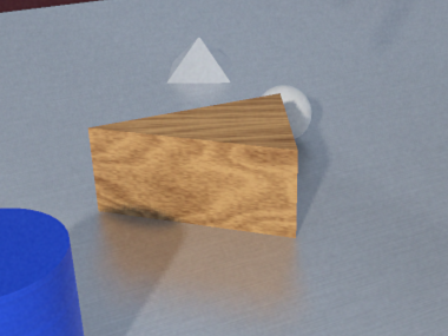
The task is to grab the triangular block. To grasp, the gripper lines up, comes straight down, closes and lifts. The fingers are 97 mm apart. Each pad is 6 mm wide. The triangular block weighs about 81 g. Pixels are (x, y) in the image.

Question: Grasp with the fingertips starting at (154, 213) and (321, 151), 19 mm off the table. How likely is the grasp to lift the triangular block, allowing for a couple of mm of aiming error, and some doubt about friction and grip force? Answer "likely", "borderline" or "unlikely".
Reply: borderline
